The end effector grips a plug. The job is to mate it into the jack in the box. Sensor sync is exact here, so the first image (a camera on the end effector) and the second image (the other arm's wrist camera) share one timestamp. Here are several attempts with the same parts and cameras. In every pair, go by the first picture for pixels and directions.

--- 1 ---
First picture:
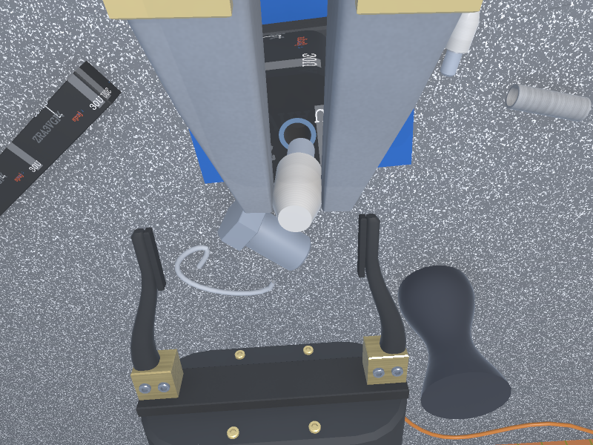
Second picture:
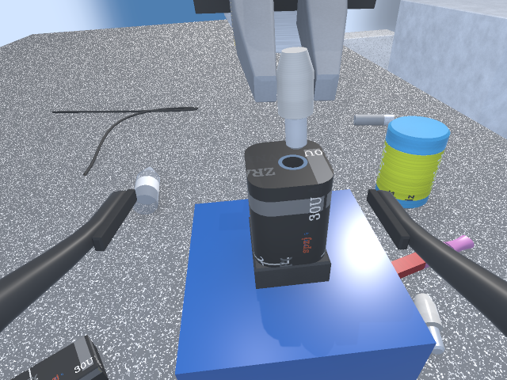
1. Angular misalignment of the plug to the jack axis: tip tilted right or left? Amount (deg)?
Right, 2 deg
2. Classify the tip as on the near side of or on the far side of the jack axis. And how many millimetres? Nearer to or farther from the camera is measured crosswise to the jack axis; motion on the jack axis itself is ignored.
0 mm

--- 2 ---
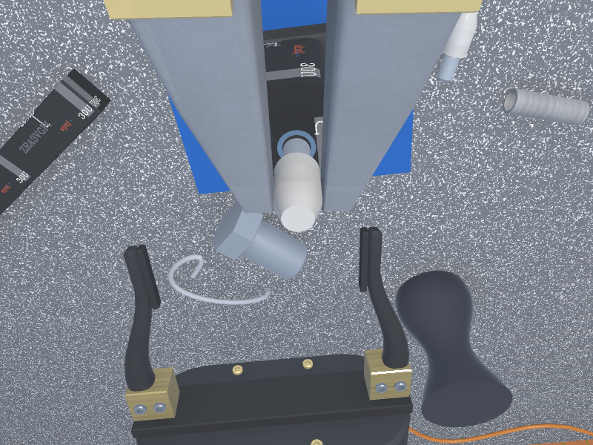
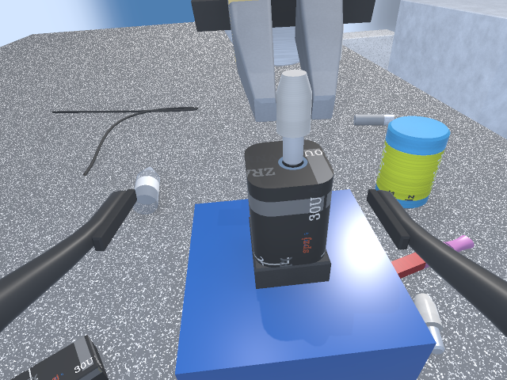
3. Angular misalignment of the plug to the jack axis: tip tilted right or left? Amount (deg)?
0 deg
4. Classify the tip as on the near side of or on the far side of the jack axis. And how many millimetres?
0 mm

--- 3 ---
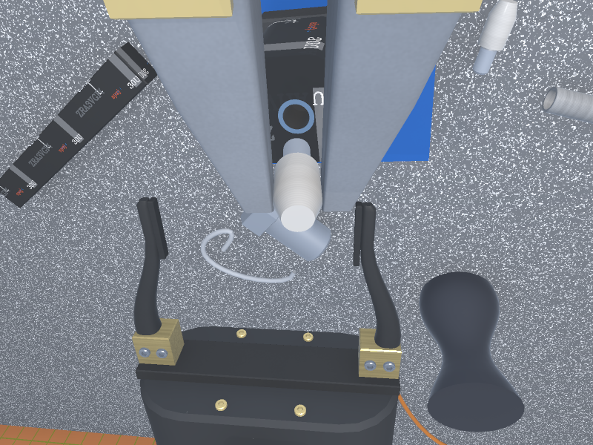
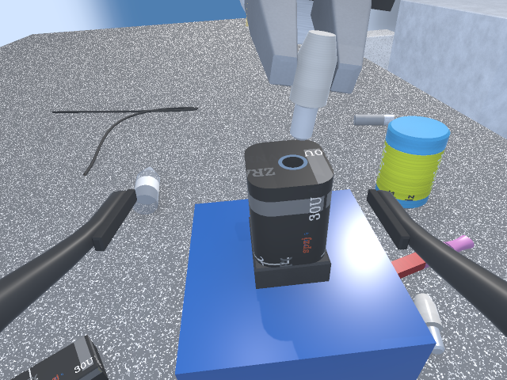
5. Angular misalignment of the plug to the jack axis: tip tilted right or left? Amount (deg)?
Left, 9 deg
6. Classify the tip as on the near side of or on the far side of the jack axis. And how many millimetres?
Far side, 3 mm
